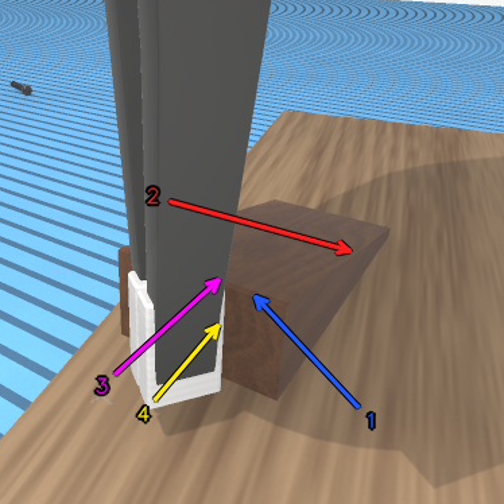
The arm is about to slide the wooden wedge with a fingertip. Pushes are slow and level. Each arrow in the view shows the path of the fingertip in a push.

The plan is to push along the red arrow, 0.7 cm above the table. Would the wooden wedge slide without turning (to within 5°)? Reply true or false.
false
